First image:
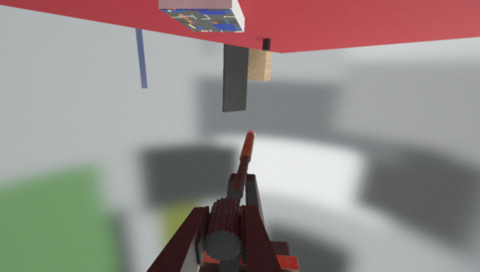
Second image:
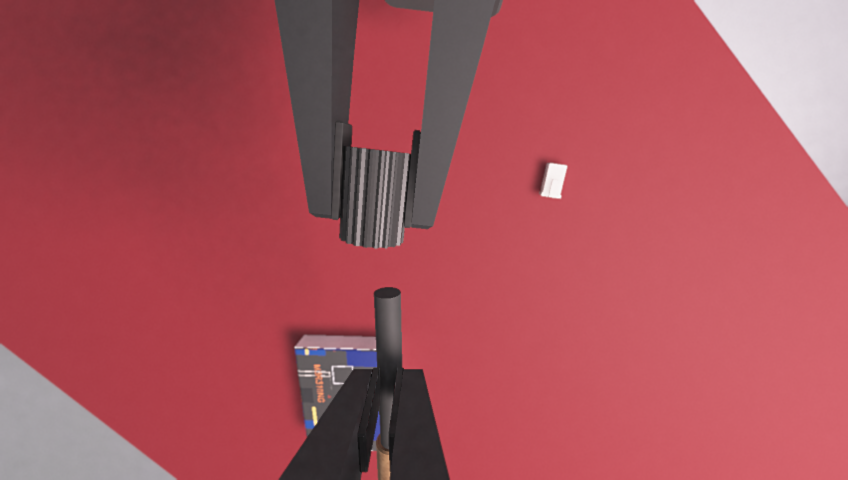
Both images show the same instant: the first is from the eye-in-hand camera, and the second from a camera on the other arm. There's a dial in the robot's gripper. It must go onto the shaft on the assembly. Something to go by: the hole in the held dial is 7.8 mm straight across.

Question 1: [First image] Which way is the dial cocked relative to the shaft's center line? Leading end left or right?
left

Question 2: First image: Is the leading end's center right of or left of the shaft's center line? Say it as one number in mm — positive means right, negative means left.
-3.6

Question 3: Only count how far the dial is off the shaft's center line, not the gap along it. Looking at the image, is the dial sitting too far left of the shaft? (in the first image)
Yes

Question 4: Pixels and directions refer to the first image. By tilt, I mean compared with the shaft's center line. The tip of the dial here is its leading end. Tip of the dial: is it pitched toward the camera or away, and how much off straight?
Away, 3°

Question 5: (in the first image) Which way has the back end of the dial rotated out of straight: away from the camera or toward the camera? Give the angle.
Toward the camera, 3°
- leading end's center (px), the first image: (226, 210)
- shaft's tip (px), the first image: (237, 194)
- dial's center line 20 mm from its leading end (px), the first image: (223, 240)
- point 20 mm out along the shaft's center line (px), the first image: (231, 217)
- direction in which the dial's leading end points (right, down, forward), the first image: [0.01, -0.27, 0.96]
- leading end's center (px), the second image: (371, 239)
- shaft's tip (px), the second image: (387, 292)
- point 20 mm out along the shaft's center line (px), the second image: (384, 221)
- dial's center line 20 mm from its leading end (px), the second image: (377, 161)
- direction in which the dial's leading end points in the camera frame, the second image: [-0.11, 0.96, 0.25]
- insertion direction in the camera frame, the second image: [0.00, 0.96, 0.27]
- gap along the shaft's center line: 15.2 mm
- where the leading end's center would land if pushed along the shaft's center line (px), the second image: (374, 292)
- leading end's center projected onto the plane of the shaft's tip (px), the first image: (231, 193)

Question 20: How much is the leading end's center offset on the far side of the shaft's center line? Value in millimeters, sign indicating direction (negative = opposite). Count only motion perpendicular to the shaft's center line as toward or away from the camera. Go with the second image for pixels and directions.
0.8

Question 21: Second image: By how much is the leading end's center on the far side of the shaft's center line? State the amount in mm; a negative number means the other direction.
0.8

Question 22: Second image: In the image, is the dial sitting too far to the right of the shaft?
No

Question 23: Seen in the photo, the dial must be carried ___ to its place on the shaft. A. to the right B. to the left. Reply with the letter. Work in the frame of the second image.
A
